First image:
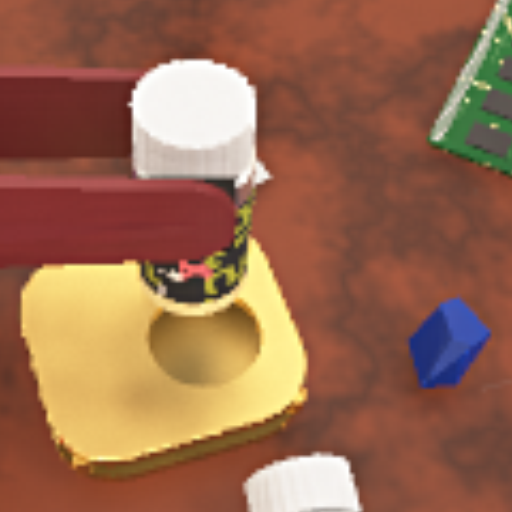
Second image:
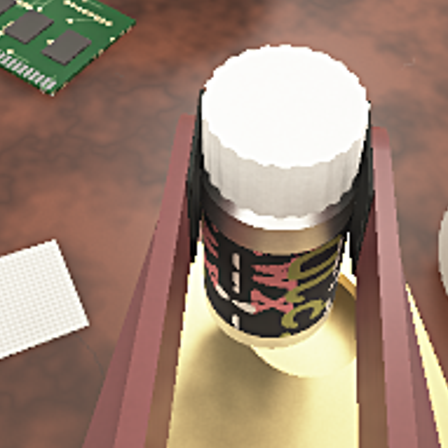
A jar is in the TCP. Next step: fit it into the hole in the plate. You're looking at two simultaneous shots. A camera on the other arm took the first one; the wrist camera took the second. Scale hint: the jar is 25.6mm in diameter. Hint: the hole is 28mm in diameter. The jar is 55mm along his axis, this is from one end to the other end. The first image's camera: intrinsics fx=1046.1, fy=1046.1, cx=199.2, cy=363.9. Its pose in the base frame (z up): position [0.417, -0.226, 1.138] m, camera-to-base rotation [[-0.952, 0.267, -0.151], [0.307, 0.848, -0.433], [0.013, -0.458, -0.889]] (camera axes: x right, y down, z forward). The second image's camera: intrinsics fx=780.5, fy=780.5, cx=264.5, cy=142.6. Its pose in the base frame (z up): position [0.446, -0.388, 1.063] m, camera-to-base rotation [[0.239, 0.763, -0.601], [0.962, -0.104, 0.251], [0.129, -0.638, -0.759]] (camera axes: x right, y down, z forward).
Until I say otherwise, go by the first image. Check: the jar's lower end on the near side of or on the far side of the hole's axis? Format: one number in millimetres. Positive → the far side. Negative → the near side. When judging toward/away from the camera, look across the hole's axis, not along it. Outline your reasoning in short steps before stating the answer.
The first image: lower end at (192, 276), hole at (204, 335)
The second image: lower end at (268, 293), hole at (304, 314)
Let g be the gap along the axis, d the offset away from the first image's camera, and s the offset to the right in the first image
s ≈ -3.4 mm
In the first image it looks 14.0 mm out along the axis: 0.48 g + 0.88 d + 0.01 s = 14.0
In the second image it looks 1.3 mm out along the axis: 0.49 g - 0.22 d + 0.84 s = 1.3
Solving: g = 12.6 mm, d = 9.1 mm
=> +9.1

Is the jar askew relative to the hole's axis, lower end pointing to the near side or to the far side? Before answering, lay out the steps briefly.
Lower end at (192, 276)
50 mm back along its center line: (193, 122)
If it were straight, that would be at (194, 139)
The difference has a component of 17.9 px to the far side
At about 4.01 px/mm, that's 17.9 / 4.01 = 4.5 mm
Its top leans asin(4.5 / 50) = 5° that way, so its lower end points to the near side
=> Near side
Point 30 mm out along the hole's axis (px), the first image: (207, 269)
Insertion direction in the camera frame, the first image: [-0.01, 0.46, 0.89]
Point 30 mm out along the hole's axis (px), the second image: (332, 237)
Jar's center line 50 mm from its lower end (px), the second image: (283, 126)
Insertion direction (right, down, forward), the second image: [-0.13, 0.64, 0.76]
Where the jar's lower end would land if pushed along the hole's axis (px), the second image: (261, 322)
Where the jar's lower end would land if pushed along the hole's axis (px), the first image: (192, 303)
